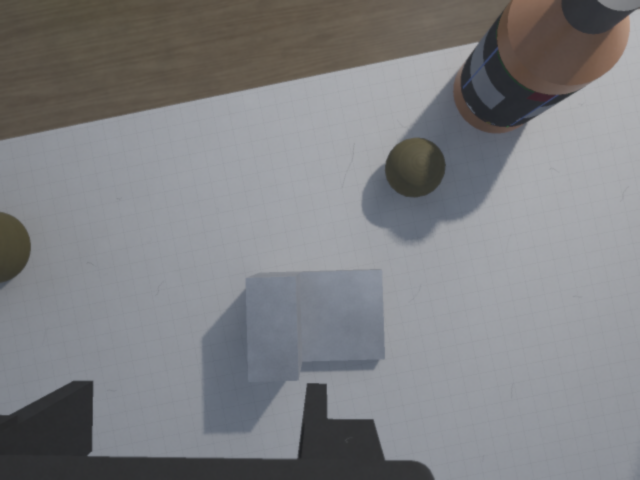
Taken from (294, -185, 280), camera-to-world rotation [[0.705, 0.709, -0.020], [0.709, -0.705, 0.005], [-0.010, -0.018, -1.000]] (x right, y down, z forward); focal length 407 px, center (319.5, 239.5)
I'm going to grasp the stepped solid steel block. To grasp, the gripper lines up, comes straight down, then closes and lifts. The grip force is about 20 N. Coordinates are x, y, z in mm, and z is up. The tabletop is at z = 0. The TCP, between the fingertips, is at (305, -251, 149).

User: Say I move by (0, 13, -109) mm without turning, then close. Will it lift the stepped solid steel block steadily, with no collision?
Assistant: Yes
